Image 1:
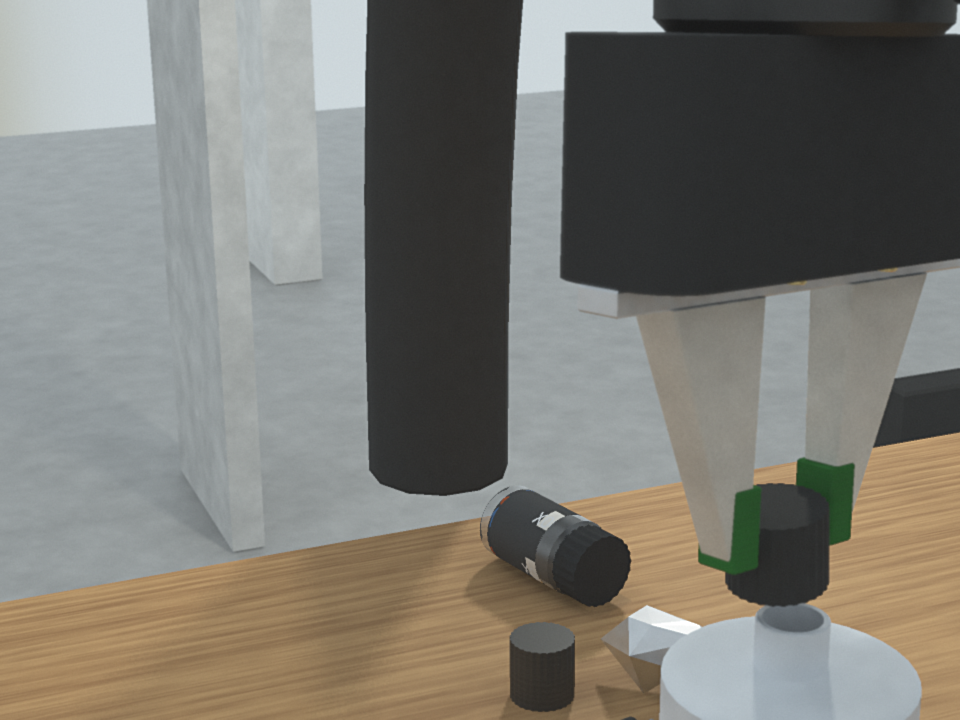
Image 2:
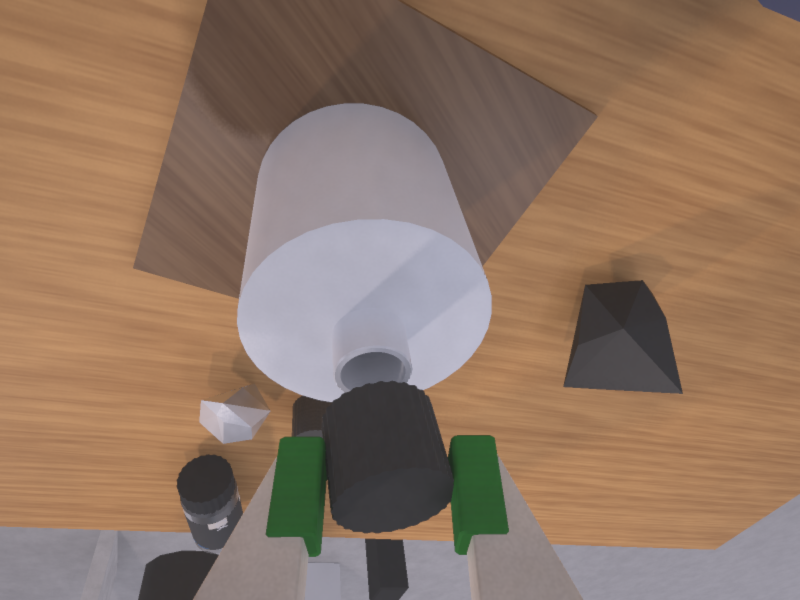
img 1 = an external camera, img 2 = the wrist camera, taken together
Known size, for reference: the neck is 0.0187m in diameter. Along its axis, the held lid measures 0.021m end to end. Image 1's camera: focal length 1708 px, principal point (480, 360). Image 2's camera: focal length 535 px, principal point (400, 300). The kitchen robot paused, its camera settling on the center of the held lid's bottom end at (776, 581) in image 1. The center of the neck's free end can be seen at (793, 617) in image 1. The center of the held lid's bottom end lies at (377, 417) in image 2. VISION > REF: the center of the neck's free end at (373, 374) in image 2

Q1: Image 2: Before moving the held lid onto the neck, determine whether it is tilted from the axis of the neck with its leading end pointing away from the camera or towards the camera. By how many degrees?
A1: Towards, 0.6°

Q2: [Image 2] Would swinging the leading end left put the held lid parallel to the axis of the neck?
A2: No

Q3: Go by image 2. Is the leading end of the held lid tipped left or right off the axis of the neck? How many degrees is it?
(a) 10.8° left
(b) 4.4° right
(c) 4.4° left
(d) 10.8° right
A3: c

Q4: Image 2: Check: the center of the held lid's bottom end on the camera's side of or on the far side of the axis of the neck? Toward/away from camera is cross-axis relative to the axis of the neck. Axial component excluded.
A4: Far side

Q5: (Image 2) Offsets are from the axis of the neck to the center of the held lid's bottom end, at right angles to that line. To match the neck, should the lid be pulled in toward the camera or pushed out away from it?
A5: Pulled in

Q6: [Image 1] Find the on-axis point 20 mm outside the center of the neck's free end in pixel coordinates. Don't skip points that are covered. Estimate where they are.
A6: (797, 545)

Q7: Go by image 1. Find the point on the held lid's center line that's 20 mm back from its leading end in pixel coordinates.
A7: (776, 509)

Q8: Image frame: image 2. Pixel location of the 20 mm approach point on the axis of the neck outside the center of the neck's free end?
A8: (381, 448)

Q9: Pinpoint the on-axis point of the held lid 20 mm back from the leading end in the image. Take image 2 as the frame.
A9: (393, 498)

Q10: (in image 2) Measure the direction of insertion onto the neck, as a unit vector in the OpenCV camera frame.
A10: [-0.12, -0.66, 0.74]

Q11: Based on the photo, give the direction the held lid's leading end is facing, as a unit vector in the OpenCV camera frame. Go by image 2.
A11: [-0.20, -0.66, 0.72]

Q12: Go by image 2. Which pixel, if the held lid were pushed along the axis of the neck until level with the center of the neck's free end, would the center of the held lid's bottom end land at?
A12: (374, 389)

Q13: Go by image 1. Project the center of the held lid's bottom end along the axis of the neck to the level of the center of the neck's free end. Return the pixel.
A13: (775, 610)
